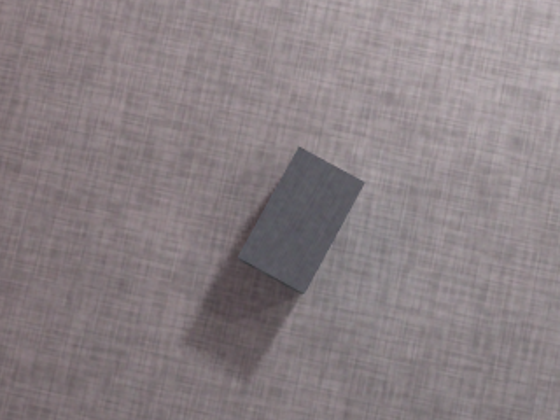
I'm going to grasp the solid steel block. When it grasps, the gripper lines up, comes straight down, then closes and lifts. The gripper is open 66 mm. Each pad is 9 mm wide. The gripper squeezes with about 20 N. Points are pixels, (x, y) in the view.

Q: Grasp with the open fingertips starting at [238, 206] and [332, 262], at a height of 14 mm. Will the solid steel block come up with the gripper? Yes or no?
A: Yes
